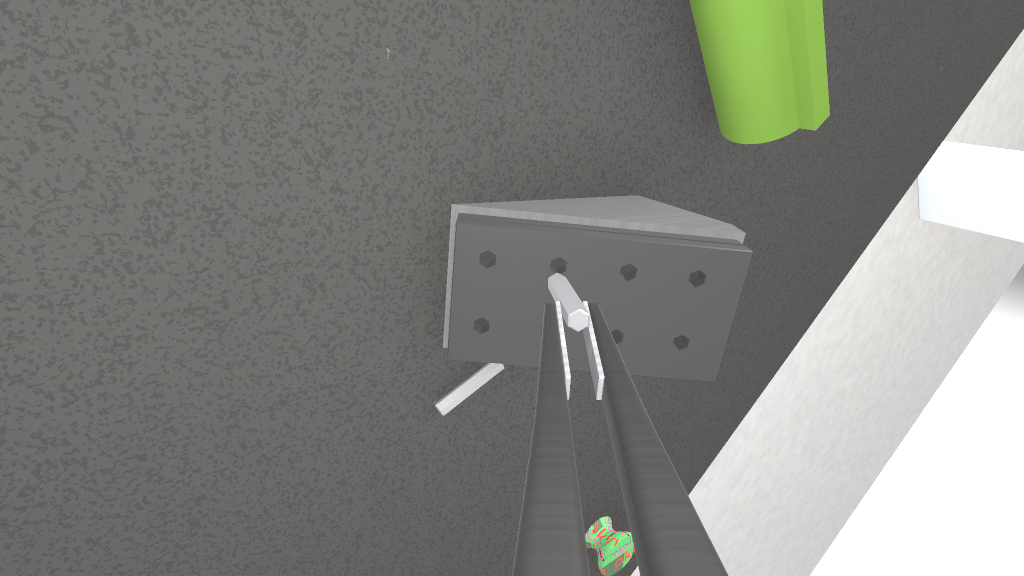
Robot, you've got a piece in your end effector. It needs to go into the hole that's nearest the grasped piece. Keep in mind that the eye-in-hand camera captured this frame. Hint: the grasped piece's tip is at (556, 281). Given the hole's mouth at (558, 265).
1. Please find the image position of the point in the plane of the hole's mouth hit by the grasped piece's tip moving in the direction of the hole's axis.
(551, 262)

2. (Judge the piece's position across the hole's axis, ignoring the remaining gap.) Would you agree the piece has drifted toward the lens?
Yes

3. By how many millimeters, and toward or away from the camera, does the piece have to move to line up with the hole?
2 mm away from the camera.

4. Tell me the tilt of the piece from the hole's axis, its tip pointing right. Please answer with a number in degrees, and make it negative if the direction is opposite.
-5.1

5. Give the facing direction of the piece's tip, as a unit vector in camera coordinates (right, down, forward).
[-0.09, -0.31, 0.95]

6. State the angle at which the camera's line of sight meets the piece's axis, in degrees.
20.3

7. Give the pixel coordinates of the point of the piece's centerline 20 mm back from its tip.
(569, 304)

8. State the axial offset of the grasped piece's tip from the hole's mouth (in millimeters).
18

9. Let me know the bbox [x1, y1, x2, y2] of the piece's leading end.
[547, 272, 565, 291]

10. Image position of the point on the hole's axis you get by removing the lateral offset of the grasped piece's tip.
(564, 285)

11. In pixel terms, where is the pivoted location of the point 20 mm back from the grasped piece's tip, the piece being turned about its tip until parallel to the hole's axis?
(563, 309)

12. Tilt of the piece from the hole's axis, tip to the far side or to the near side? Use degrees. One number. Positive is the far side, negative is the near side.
2.5

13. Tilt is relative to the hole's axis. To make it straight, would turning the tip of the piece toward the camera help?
Yes
